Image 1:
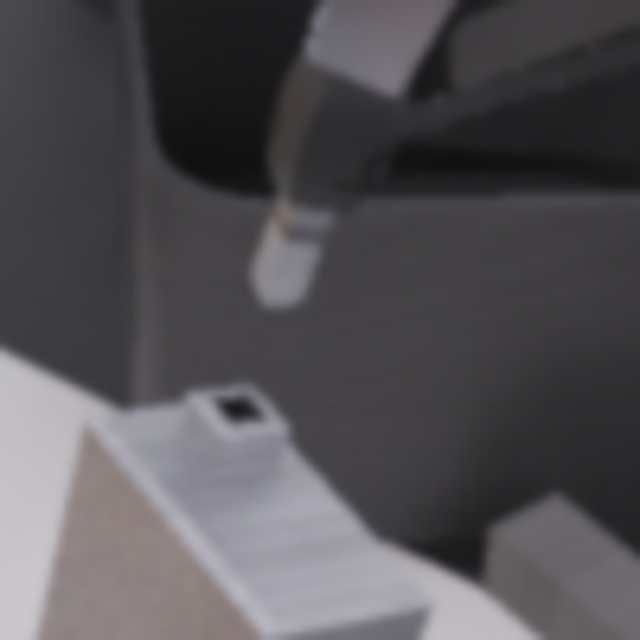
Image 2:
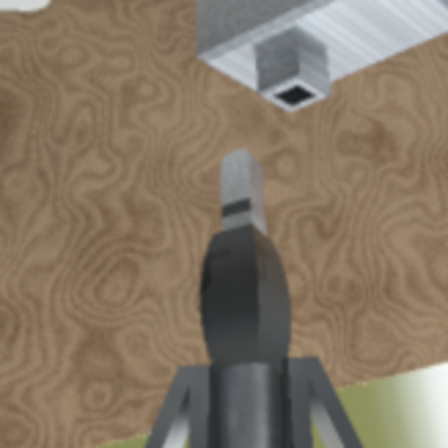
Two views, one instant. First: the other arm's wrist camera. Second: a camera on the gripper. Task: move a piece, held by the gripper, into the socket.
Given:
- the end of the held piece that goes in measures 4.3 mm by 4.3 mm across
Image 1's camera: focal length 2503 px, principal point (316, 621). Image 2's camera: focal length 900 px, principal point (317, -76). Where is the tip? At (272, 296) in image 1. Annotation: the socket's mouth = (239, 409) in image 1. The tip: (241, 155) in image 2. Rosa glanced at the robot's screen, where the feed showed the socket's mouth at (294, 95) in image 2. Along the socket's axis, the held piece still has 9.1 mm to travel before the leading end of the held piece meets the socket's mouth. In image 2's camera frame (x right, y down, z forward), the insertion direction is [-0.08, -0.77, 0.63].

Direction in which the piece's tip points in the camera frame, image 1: [-0.32, 0.75, 0.58]
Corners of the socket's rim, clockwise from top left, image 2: (271, 95), (298, 84), (317, 95), (291, 107)
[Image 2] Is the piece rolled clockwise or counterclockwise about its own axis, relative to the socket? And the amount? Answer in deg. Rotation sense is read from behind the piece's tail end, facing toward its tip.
Hard to tell from this view: probably between 21° clockwise and 15° counterclockwise. A closer look or another angle would help.
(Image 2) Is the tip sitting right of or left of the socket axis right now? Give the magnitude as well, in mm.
Left, 8.2 mm
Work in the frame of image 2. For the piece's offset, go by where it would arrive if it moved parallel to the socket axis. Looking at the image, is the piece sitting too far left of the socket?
Yes
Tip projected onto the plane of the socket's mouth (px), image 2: (239, 97)
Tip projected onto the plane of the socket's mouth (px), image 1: (252, 370)
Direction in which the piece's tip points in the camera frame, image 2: [-0.09, -0.71, 0.69]
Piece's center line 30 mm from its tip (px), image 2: (249, 382)
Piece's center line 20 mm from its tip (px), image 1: (335, 128)
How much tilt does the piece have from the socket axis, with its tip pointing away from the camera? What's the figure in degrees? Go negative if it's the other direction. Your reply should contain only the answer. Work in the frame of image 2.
5
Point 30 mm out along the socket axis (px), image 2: (310, 305)
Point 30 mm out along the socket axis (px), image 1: (310, 150)
